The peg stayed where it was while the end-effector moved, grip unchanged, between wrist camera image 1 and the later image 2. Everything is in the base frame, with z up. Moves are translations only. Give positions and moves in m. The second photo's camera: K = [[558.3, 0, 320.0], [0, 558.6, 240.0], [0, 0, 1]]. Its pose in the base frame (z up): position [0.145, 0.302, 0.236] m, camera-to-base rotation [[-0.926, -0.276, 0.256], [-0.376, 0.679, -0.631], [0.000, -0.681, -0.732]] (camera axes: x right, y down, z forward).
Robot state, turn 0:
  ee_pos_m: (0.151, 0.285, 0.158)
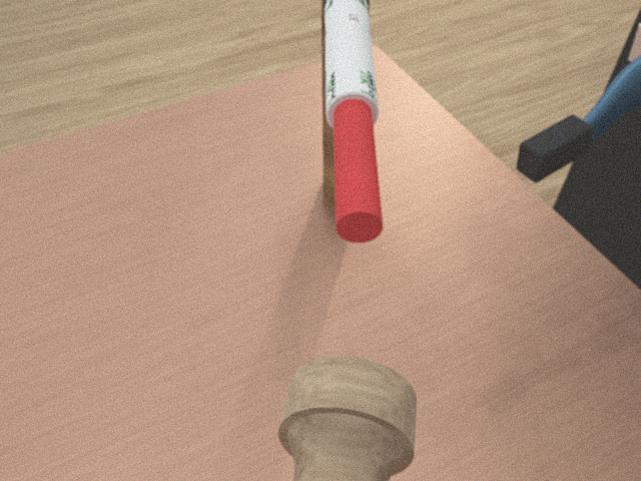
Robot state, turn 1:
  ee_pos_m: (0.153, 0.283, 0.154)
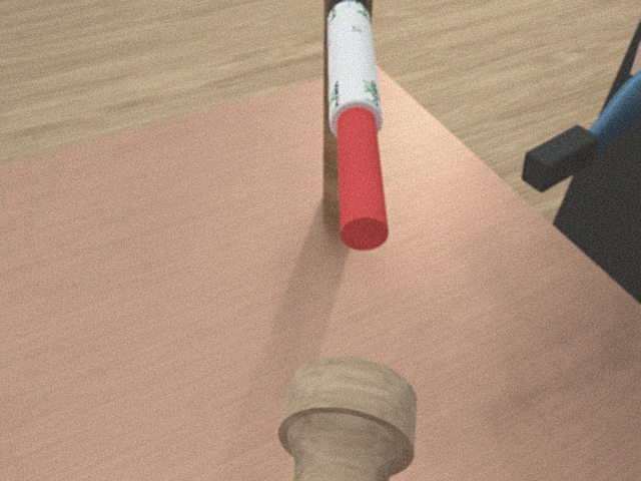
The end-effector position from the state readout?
(0.153, 0.283, 0.154)

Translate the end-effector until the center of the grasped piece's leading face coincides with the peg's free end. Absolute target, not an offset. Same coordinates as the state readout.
(0.169, 0.225, 0.128)
